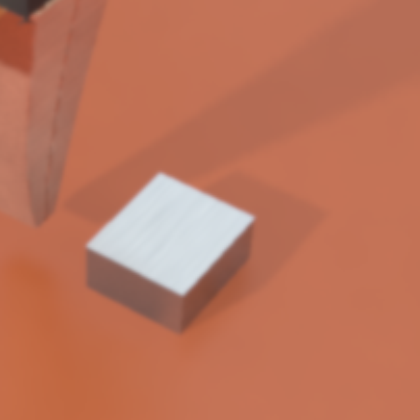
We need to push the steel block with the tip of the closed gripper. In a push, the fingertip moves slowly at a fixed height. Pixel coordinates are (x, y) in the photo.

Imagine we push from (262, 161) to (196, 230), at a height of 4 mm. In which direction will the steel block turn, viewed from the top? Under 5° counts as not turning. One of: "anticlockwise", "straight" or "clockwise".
straight
